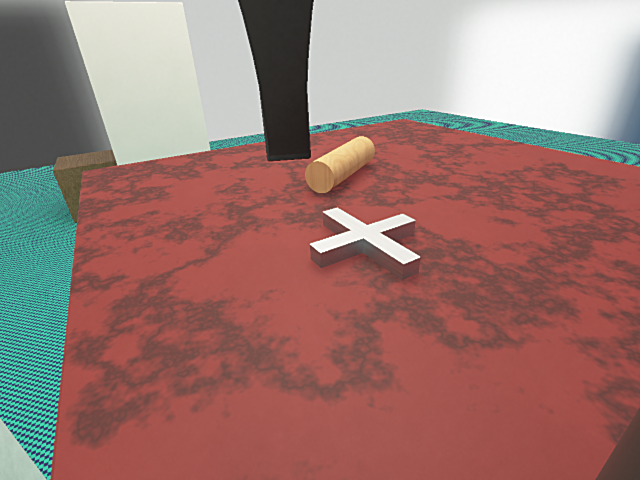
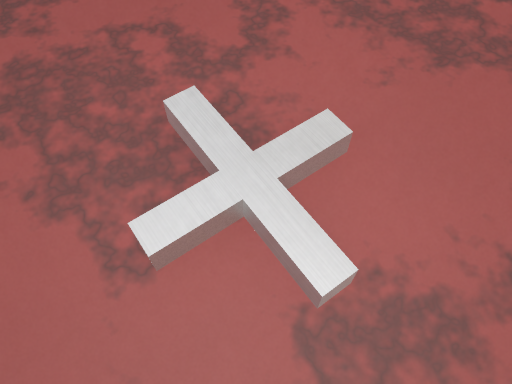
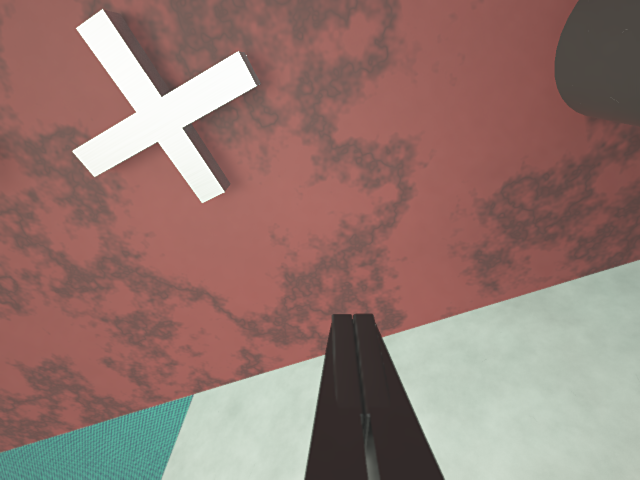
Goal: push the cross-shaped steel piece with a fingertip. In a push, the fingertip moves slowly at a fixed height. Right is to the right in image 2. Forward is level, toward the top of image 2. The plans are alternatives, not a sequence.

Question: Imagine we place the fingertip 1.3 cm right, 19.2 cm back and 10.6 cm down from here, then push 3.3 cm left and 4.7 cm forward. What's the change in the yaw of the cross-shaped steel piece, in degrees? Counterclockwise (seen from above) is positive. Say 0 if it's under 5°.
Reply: 0

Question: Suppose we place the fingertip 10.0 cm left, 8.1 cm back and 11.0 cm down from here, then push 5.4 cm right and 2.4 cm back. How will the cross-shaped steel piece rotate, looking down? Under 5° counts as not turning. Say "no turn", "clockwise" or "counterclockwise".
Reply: clockwise

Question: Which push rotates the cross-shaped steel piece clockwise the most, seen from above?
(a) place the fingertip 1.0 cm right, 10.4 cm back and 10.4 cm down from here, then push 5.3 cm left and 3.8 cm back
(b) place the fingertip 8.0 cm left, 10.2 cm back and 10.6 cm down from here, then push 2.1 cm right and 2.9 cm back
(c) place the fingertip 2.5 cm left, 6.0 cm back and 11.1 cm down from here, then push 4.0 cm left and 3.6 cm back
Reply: (a)
